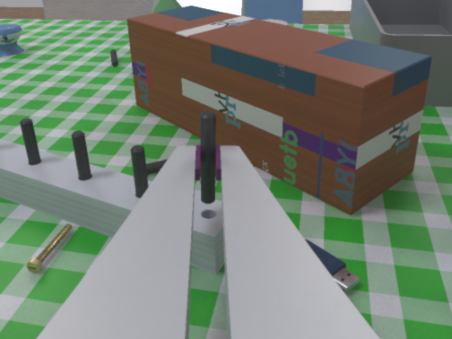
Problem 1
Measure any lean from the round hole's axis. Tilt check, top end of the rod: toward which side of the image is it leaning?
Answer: Right
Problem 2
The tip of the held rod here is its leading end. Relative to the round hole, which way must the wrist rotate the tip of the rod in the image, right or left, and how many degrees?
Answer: Right, 2.2 degrees
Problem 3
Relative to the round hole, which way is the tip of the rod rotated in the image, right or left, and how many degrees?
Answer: Left, 2.2 degrees
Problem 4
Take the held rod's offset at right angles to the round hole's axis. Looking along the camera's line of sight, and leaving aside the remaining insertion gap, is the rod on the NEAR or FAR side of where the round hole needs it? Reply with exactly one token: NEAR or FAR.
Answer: NEAR
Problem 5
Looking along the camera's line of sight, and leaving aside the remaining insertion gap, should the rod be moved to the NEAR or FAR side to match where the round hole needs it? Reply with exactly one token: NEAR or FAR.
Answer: FAR
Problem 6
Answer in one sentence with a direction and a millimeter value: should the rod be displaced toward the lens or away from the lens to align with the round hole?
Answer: It should be displaced 1 mm away from the lens.
